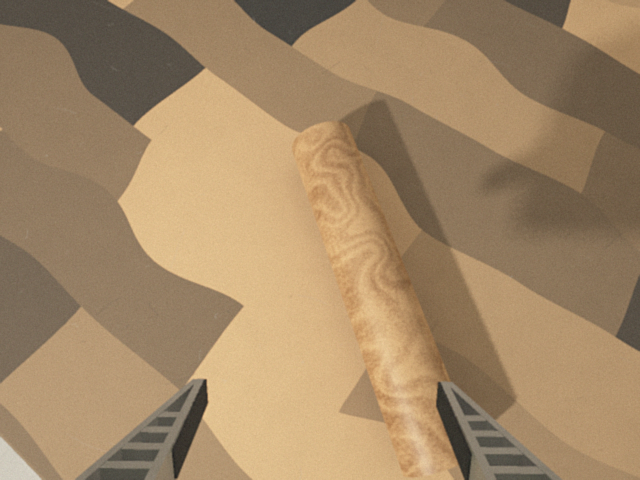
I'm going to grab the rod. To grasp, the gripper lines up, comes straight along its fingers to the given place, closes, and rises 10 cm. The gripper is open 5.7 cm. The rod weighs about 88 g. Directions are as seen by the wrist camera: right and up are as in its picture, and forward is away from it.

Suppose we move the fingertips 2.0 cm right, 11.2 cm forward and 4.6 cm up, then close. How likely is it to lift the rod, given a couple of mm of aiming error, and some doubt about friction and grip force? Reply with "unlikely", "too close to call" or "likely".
too close to call
